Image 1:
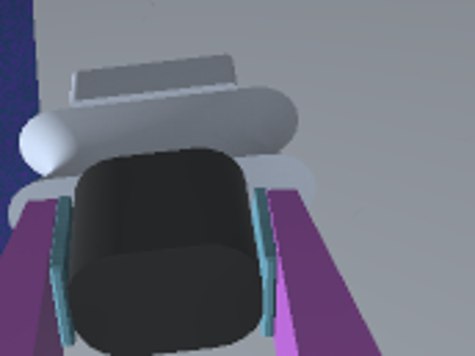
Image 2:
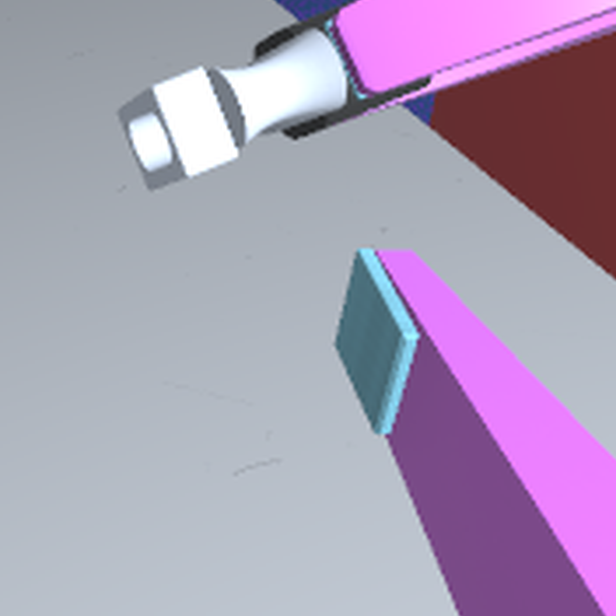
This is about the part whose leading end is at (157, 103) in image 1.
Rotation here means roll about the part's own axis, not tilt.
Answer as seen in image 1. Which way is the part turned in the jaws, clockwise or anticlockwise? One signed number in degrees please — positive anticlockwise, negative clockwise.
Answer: 4

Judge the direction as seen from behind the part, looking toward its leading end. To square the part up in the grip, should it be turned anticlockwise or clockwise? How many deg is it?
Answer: 4 degrees clockwise

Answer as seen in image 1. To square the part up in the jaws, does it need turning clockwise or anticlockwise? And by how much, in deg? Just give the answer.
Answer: 4 degrees clockwise

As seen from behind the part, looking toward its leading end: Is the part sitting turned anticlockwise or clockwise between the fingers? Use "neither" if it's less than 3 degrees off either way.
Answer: Anticlockwise
